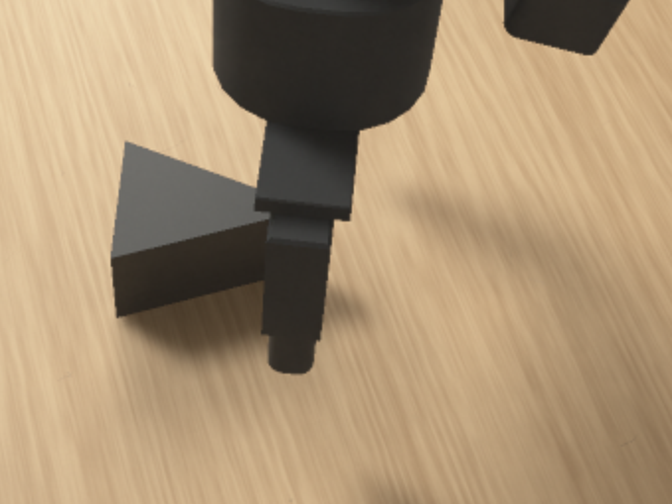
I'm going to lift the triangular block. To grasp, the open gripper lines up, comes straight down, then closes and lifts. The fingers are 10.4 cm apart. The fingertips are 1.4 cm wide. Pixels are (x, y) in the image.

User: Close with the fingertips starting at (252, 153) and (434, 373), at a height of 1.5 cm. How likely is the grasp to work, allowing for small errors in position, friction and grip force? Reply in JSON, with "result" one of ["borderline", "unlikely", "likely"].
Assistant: {"result": "unlikely"}
